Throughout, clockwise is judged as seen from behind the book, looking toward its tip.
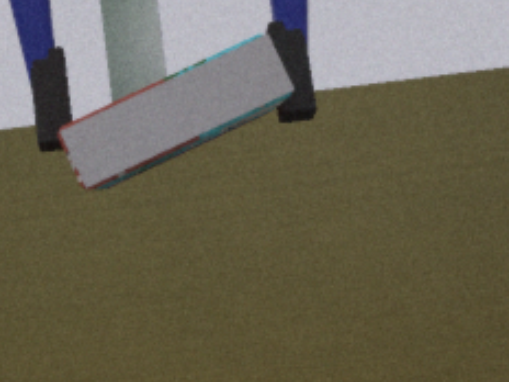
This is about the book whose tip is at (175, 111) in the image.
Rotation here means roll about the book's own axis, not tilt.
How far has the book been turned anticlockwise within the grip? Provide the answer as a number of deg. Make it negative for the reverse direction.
-18
